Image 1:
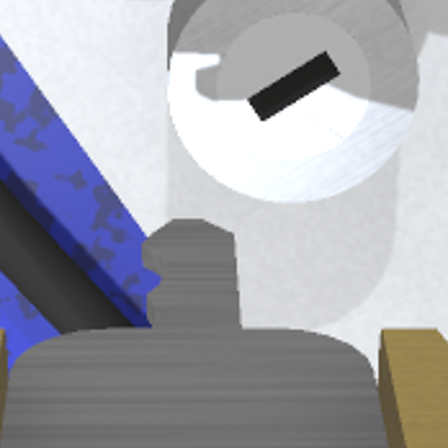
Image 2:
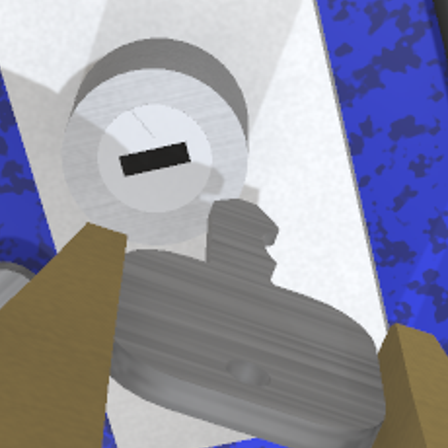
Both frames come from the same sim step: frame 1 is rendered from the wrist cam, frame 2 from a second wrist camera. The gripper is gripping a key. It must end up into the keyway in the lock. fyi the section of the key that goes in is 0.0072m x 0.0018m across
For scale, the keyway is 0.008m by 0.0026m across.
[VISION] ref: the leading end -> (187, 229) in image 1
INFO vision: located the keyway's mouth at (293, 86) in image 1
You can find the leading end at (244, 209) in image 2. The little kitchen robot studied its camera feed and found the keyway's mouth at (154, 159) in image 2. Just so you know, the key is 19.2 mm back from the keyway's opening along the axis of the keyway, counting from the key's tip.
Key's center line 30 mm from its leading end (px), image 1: (192, 411)
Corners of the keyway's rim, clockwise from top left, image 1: (246, 99), (325, 50), (341, 74), (262, 122)
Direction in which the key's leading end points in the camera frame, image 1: [-0.01, -0.46, 0.89]
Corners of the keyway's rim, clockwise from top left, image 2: (118, 156), (185, 141), (191, 161), (124, 176)
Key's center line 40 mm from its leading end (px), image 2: (242, 387)
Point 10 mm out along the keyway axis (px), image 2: (149, 189)
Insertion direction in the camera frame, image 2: [0.01, -0.42, 0.91]
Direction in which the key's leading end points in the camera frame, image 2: [0.01, -0.42, 0.91]
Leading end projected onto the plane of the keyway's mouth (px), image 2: (245, 148)
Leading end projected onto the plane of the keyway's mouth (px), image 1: (184, 139)
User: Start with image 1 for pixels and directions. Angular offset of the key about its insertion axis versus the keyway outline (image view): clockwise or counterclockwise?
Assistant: clockwise
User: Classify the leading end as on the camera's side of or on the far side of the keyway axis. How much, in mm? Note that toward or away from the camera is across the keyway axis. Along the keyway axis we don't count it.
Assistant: Far side, 3.9 mm
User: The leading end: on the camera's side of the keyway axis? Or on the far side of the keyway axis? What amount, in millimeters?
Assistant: Far side, 3.9 mm
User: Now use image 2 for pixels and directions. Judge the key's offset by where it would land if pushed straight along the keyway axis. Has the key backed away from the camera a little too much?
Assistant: No
